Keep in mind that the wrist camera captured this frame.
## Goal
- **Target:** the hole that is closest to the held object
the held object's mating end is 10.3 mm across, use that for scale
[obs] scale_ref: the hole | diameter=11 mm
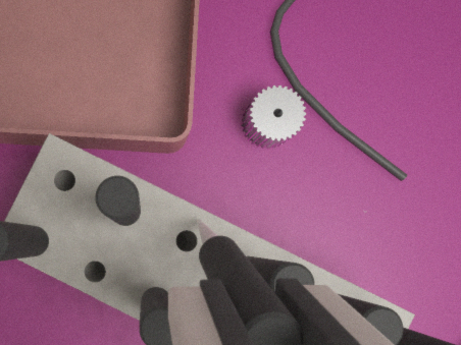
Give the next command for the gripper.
Swing the held object's tail end 16° up in the image, pivoting on its leading end. Move the held object 6.0 mm left and 10.3 mm down in the image. Then guide it straight in.
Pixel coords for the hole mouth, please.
[186, 241]
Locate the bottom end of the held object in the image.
[198, 220]
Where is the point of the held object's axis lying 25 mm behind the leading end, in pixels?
[206, 233]
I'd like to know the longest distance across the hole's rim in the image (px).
22
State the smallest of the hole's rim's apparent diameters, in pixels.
21
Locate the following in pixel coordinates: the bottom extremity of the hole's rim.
[186, 251]
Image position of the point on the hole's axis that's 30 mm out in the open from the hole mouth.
[193, 240]
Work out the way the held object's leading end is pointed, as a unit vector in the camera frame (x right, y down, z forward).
[-0.02, -0.26, 0.97]
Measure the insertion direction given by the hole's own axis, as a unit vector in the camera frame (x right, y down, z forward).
[0.00, 0.03, 1.00]
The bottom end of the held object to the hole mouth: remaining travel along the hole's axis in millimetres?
Hard to tell from nearly end-on: about 0 to 16 mm. A side view would help.
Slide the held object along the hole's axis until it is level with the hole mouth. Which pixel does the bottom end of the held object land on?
[198, 220]
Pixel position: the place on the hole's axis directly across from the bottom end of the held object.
[186, 241]
